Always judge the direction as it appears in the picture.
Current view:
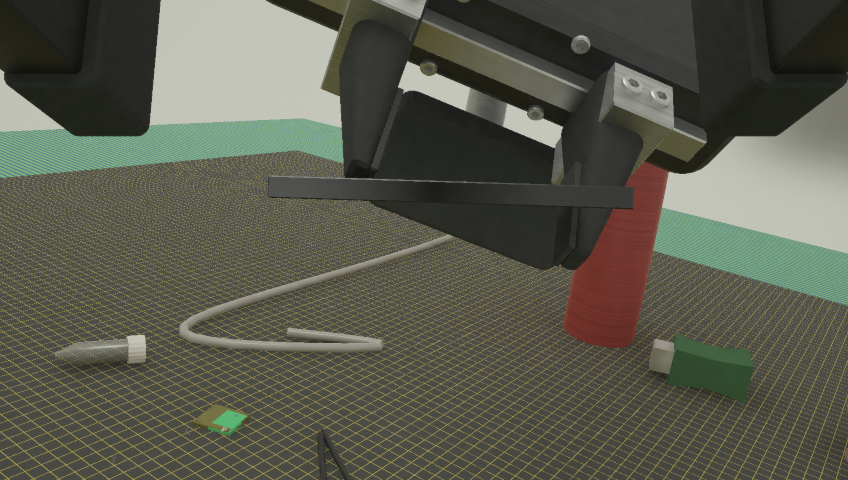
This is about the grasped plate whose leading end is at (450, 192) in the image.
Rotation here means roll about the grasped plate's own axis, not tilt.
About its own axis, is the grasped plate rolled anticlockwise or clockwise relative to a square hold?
anticlockwise
